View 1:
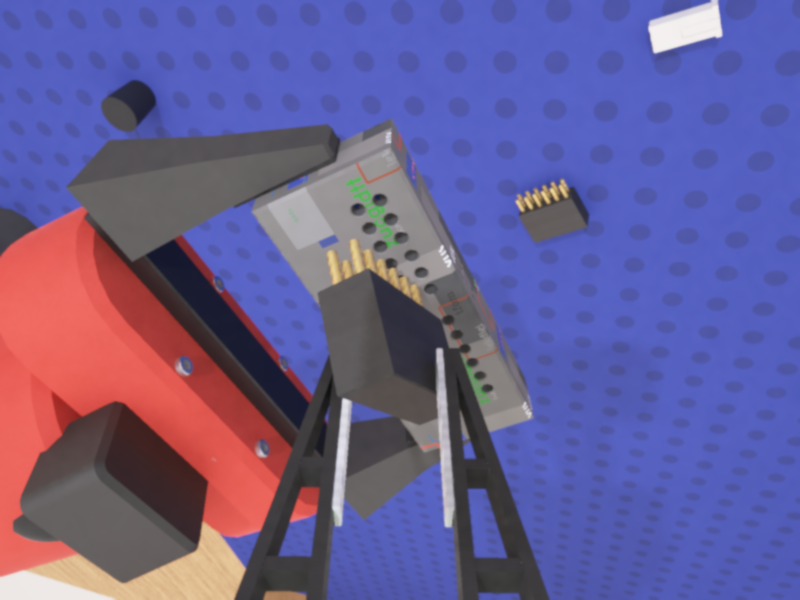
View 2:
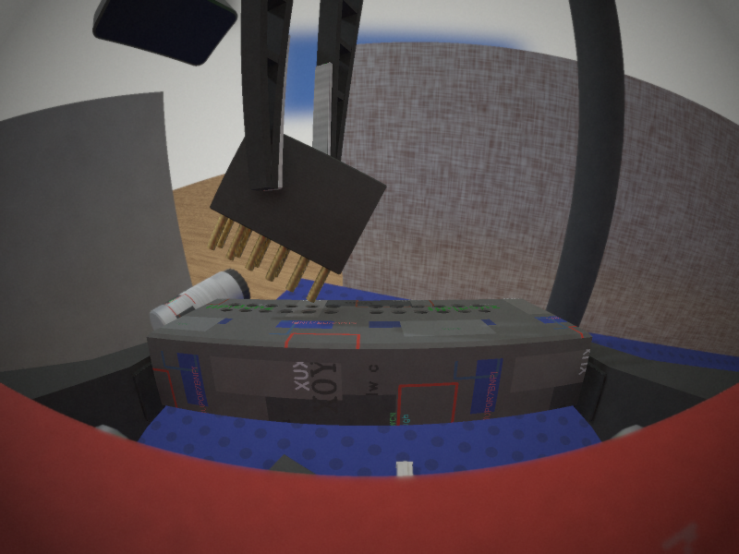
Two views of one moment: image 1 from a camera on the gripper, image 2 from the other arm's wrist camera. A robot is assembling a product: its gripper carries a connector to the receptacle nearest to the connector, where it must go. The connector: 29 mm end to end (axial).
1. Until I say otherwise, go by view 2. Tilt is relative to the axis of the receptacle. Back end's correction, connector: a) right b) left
b

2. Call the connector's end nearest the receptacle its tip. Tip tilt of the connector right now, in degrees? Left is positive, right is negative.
+27°

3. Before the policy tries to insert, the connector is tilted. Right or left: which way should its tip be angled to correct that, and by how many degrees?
Right, 27 degrees

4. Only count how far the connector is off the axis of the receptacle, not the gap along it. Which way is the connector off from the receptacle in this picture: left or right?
left

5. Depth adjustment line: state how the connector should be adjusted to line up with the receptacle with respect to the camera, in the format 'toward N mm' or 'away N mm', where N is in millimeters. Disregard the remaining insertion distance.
away 2.2 mm
